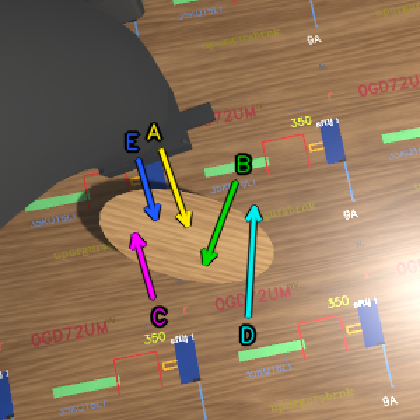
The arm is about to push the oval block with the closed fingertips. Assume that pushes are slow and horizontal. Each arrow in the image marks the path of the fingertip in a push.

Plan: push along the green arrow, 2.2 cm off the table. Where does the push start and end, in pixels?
From [235, 182] to [205, 263]

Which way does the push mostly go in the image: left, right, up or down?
down

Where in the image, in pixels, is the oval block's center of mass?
[189, 234]

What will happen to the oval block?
It slides, and turns clockwise by about 40° (seen from above).
